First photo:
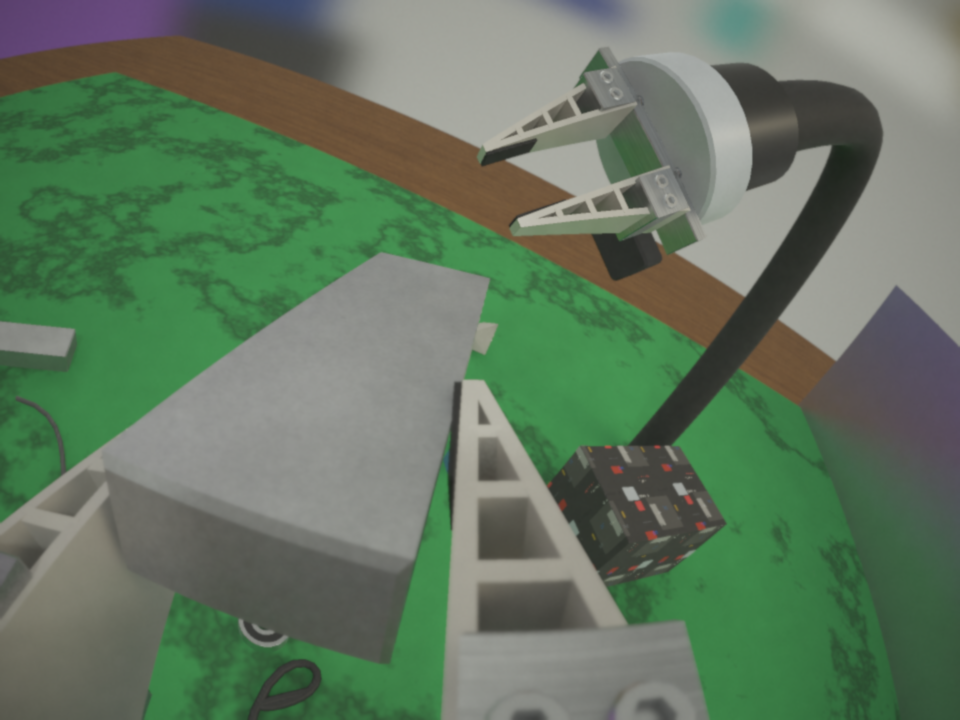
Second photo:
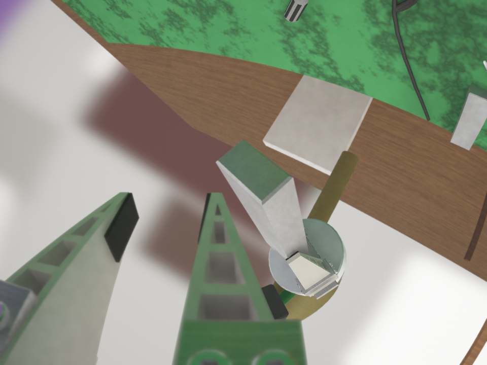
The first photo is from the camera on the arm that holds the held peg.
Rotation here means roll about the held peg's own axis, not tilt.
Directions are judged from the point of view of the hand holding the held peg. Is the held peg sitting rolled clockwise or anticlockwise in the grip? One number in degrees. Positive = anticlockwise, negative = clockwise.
-14
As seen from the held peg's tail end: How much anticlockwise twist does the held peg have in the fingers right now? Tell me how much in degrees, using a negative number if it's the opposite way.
-14
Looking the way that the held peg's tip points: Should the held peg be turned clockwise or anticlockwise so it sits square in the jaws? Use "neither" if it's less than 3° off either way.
anticlockwise
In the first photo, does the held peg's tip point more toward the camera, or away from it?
away
